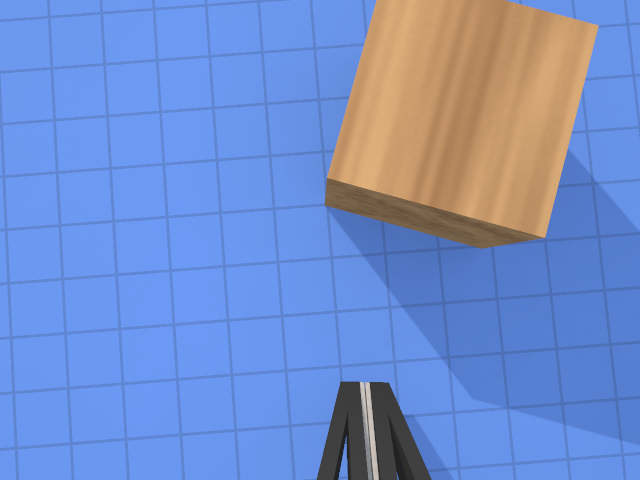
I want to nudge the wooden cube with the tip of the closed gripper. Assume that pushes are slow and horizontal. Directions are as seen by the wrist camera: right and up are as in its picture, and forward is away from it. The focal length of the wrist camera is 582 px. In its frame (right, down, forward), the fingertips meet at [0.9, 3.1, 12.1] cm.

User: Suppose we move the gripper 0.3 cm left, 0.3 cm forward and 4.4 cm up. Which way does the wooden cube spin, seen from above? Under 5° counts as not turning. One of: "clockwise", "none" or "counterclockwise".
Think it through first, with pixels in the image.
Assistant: The push goes from [364, 390] to [350, 176].
In the image, it goes mostly up.
The center of mass is at [440, 129]. Projected to the push's height, it's at [428, 143].
The push's line passes left of the center of mass.
Pushing up, left of the center of mass, turns it clockwise.
Answer: clockwise
